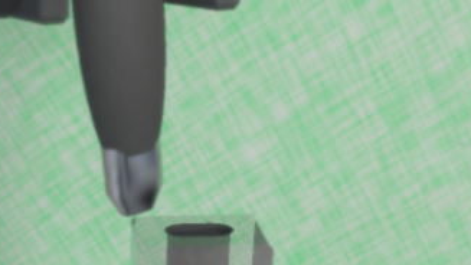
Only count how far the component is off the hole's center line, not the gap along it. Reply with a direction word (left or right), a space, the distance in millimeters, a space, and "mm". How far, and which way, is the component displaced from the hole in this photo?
left 6.1 mm
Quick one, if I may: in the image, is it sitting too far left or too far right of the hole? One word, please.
left
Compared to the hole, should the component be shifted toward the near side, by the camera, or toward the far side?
Toward the near side, 1.4 mm.
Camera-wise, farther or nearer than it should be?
Farther
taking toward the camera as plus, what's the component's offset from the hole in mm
-1.4 mm
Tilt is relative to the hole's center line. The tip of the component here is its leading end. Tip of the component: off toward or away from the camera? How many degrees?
Away, 8°
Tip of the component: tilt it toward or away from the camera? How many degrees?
Toward, 8°
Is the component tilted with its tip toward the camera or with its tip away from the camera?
It's tilted 8° with its tip away from the camera.
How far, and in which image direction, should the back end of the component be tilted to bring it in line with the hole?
5° to the right
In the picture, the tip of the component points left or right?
right
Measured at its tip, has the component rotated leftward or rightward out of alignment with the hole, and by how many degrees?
Rightward, 5°
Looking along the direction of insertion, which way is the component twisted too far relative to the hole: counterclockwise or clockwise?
counterclockwise
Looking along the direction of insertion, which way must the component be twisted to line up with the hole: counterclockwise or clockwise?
clockwise
